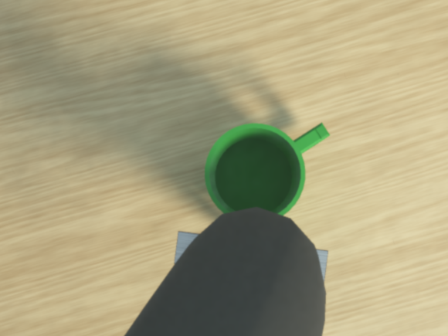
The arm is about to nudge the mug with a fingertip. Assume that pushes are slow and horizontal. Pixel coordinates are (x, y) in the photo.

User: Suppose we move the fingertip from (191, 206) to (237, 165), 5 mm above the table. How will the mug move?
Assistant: It slides, and turns clockwise by about 25° (seen from above).
